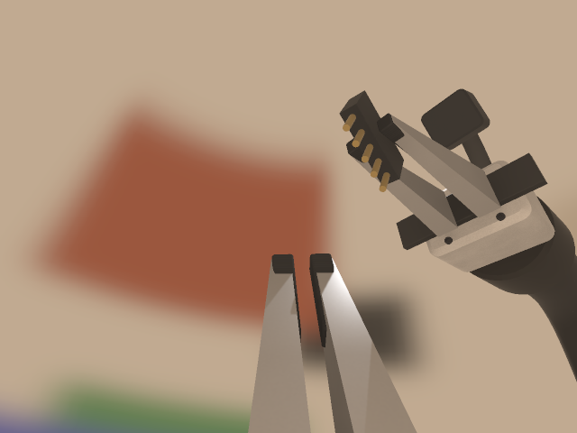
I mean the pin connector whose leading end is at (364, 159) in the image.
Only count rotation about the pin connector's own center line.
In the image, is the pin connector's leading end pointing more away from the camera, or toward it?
toward
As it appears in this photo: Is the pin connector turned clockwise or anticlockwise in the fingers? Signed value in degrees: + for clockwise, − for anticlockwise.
8
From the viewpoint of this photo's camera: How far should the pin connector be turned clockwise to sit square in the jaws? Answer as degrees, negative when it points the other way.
-8
